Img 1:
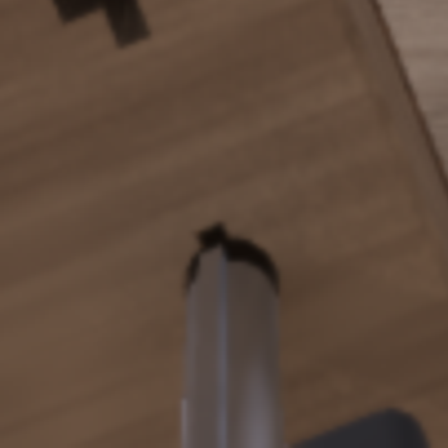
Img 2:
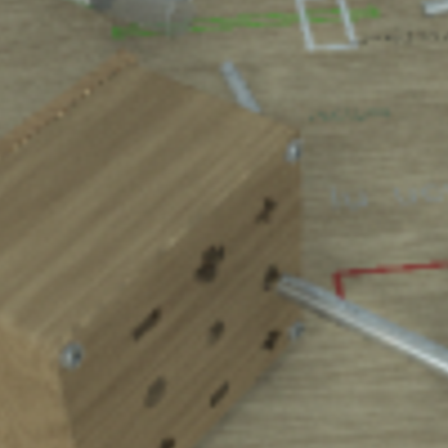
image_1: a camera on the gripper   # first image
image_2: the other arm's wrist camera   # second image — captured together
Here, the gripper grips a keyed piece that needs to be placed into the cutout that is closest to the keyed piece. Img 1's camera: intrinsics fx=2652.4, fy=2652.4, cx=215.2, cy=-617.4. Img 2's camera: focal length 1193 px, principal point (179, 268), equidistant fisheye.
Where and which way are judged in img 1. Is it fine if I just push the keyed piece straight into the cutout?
Yes. It's lined up and straight, so slide it straight in.
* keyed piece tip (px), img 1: (231, 305)
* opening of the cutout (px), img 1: (231, 285)
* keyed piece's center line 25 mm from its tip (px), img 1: (232, 429)
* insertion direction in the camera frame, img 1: [0.00, 0.00, 1.00]
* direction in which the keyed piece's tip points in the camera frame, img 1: [0.00, 0.00, 1.00]
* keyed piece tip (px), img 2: (282, 284)
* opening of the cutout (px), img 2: (270, 278)
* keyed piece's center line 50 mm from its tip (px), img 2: (435, 358)
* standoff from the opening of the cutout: 4.3 mm
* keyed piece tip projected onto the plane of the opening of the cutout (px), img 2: (270, 278)
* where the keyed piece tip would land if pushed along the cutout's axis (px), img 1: (231, 286)
